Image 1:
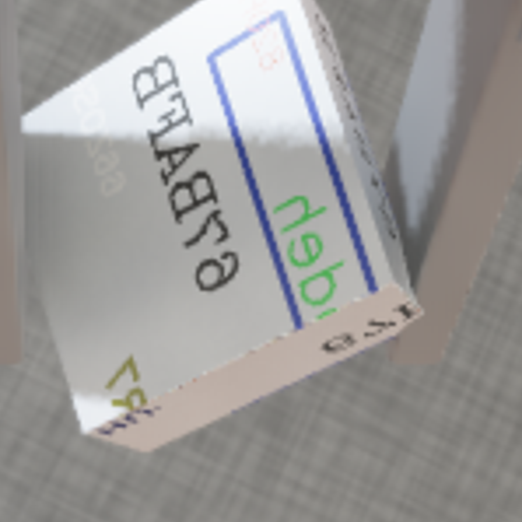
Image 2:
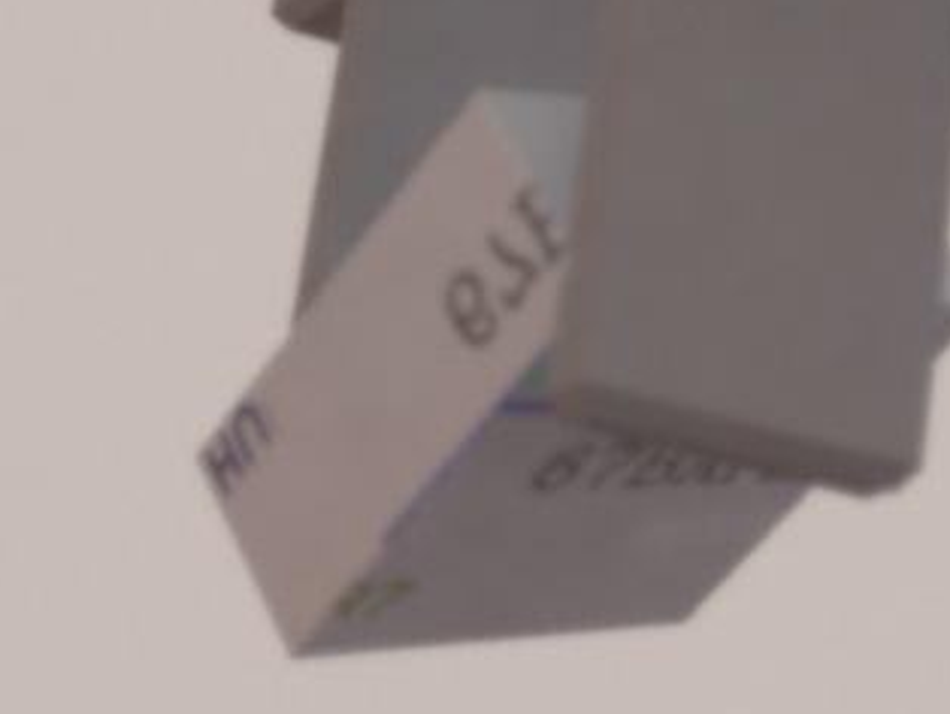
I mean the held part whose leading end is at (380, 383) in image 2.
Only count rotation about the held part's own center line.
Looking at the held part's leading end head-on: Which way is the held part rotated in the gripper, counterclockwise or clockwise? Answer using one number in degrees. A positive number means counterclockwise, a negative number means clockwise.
+28

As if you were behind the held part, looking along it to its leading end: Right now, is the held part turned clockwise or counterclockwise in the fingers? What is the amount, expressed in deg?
Clockwise, 28°

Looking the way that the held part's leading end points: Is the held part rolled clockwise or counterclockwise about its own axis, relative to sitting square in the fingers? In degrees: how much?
Clockwise, 28°
